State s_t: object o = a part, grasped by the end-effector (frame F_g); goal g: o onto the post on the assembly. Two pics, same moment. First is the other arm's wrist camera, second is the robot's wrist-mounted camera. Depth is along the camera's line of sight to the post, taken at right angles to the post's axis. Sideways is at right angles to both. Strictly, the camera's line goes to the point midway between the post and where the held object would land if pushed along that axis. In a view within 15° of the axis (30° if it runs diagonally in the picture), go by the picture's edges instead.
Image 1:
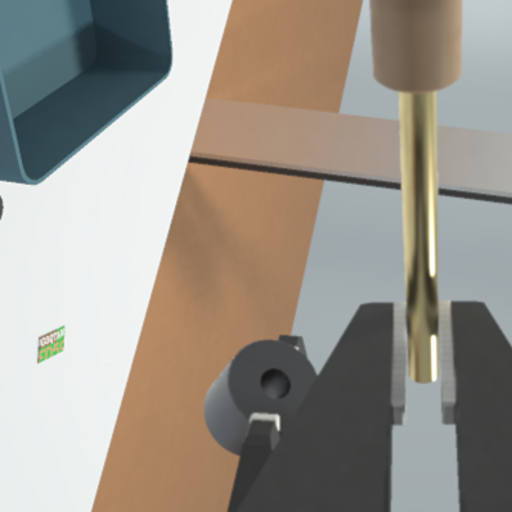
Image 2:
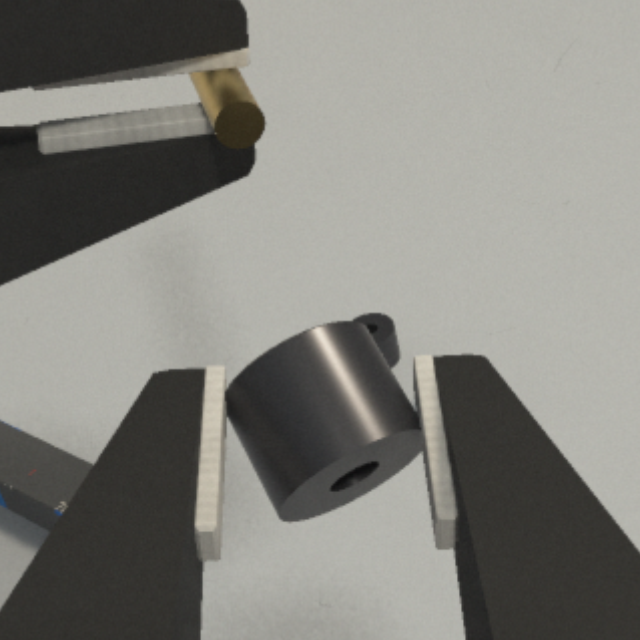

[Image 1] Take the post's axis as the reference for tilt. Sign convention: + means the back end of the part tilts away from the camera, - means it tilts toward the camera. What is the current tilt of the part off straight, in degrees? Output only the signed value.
+21

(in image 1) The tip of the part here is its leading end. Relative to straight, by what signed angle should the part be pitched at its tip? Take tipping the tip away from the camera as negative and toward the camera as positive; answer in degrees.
-21°

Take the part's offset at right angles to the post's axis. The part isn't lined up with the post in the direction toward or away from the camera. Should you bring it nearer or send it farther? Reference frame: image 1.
Nearer

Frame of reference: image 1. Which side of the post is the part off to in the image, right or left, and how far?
Left, 30 mm

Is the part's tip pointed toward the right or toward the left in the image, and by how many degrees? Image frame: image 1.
Toward the right, 28°

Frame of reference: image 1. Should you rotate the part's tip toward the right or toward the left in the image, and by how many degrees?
Toward the left, 28°

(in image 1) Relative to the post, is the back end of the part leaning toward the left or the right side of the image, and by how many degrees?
Toward the left side, 28 degrees
